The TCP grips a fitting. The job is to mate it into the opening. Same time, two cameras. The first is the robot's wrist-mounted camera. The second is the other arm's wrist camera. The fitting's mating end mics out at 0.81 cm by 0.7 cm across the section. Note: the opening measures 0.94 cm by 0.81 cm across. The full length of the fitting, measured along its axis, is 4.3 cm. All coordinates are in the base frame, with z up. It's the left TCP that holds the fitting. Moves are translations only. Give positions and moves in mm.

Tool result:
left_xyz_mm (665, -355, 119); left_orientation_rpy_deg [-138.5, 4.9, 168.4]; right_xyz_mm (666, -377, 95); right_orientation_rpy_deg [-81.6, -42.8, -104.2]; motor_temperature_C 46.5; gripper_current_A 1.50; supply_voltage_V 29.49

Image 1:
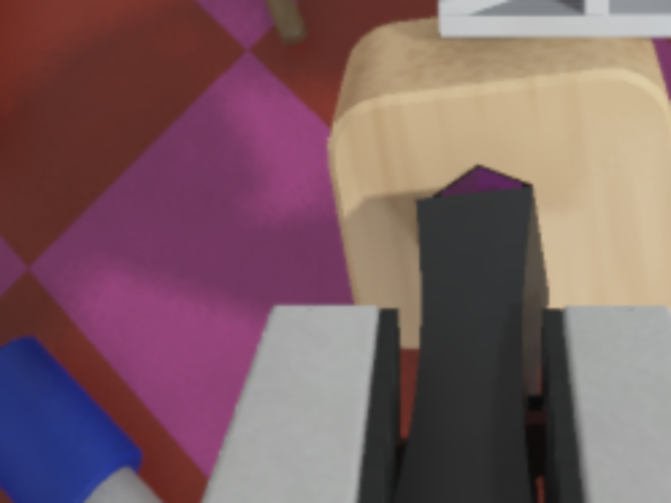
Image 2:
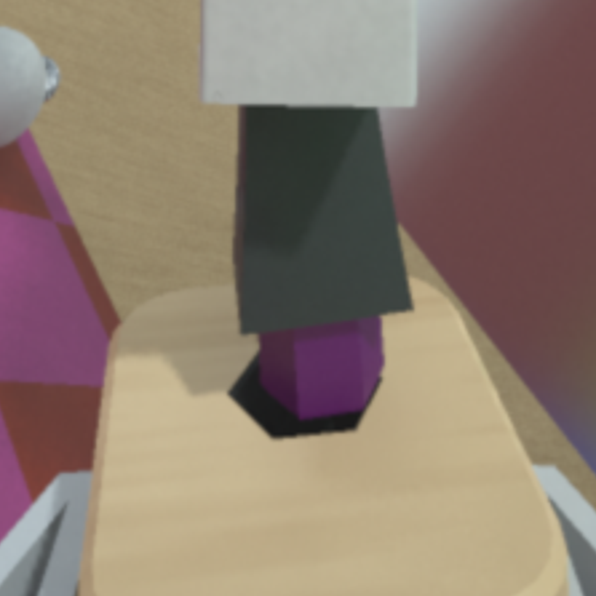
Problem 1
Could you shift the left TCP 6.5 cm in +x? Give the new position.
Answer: (730, -355, 119)
